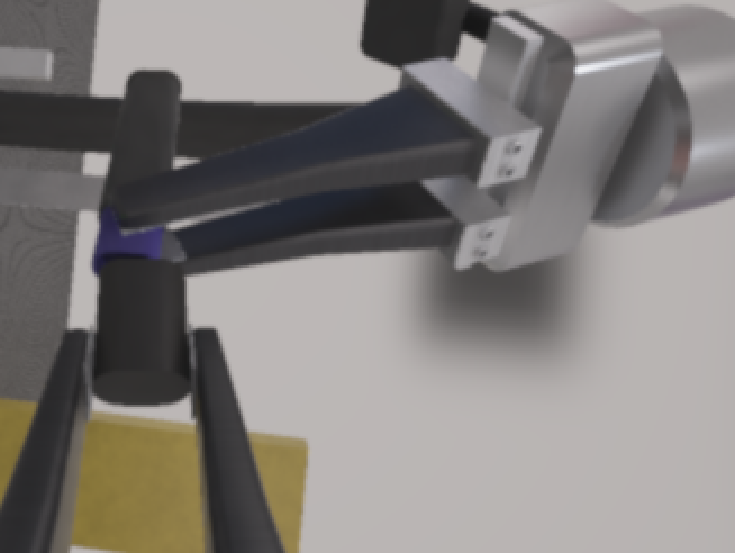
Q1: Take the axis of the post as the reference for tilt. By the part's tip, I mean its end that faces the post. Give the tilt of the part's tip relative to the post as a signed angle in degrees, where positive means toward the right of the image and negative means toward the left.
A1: -6°

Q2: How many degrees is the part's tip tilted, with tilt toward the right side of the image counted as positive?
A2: -6°

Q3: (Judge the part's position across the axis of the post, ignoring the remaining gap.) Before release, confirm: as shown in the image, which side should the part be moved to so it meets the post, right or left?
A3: Left

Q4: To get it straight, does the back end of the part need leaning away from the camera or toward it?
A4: Toward the camera

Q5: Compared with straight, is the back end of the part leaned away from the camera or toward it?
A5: Away from the camera

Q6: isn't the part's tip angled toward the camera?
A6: yes

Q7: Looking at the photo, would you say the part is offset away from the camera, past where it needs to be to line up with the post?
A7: No

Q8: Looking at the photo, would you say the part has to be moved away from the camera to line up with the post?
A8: Yes
